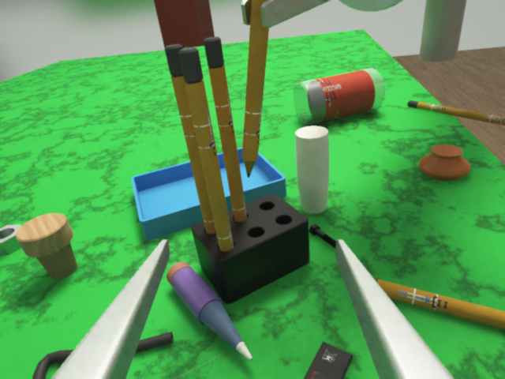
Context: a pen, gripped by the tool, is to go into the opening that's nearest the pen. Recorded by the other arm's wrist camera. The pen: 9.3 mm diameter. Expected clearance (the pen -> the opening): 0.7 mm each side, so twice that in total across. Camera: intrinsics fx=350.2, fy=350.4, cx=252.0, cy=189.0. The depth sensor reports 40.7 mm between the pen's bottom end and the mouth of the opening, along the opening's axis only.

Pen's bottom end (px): [248, 177]
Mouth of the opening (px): [256, 231]
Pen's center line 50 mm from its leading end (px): [254, 92]
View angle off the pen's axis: 63°
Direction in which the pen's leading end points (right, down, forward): [-0.07, 0.87, 0.48]
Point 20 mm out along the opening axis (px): [252, 206]
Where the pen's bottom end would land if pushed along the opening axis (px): [255, 231]
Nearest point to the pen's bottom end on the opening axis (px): [248, 177]
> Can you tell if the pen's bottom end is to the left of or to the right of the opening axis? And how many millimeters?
Left, 0.1 mm
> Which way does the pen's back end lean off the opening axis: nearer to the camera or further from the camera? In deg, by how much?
Further, 1°
